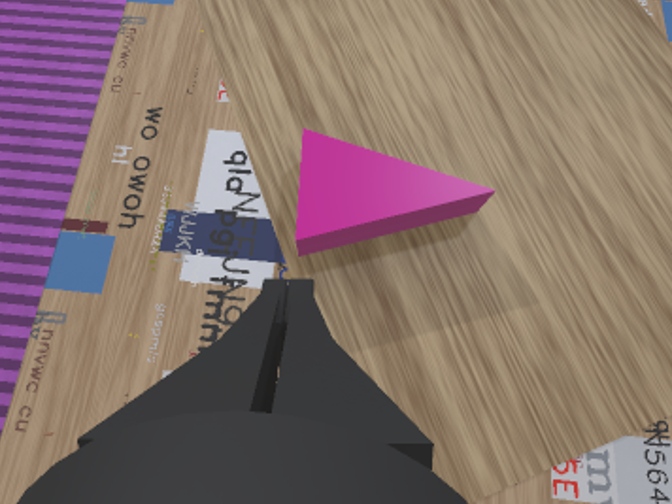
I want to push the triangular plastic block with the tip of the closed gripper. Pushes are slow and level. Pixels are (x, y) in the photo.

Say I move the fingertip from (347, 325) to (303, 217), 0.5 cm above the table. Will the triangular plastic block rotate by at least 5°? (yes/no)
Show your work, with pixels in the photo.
In the photo, it goes mostly up.
The center of mass is at (362, 196). Projected to the push's height, it's at (360, 204).
The push's line passes left of the center of mass.
Pushing up, left of the center of mass, turns it clockwise.
Answer: yes
